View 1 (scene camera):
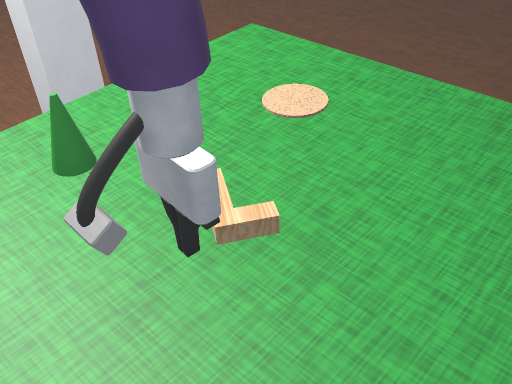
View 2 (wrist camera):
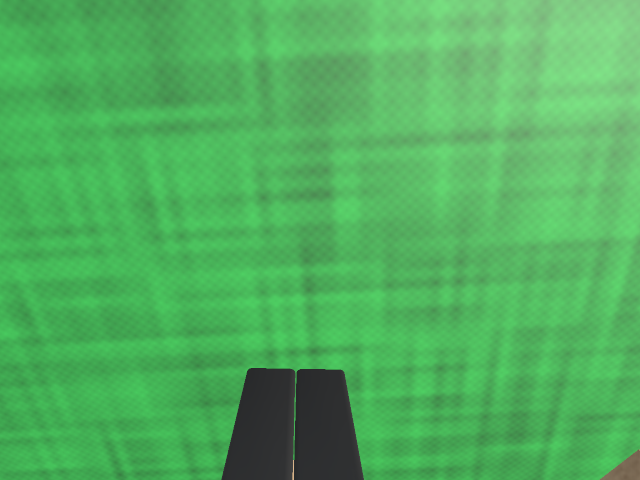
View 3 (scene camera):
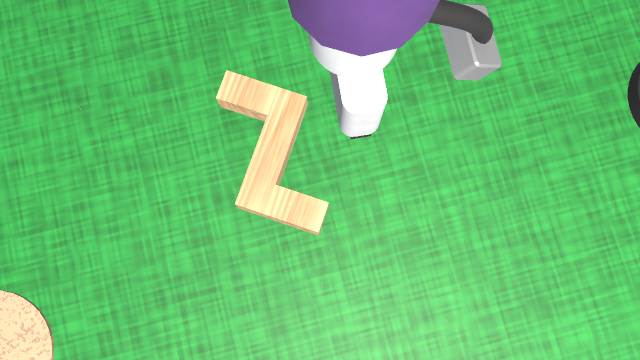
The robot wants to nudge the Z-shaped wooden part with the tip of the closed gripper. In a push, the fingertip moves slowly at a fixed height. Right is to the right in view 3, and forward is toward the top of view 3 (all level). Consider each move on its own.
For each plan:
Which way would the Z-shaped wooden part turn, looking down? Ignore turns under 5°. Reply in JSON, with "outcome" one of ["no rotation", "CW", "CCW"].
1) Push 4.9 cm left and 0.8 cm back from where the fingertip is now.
{"outcome": "CCW"}
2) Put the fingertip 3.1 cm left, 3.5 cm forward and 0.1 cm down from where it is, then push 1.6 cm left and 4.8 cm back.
{"outcome": "no rotation"}
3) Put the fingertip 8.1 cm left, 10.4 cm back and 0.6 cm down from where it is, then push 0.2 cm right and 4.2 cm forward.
{"outcome": "CW"}
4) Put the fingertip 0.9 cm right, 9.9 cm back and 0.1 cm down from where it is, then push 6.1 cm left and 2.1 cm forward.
{"outcome": "CW"}
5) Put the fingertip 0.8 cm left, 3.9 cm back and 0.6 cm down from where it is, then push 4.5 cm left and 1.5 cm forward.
{"outcome": "CCW"}
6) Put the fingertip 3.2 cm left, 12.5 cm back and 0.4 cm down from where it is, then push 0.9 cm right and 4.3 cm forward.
{"outcome": "CCW"}
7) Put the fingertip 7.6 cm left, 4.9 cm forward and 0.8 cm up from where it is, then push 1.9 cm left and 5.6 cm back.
{"outcome": "CCW"}
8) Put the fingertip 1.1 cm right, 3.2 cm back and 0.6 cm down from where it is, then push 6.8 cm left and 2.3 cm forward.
{"outcome": "CCW"}
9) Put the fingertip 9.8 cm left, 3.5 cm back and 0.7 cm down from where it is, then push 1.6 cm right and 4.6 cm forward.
{"outcome": "CW"}
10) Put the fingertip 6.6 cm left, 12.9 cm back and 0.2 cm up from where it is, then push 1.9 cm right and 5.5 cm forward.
{"outcome": "CCW"}
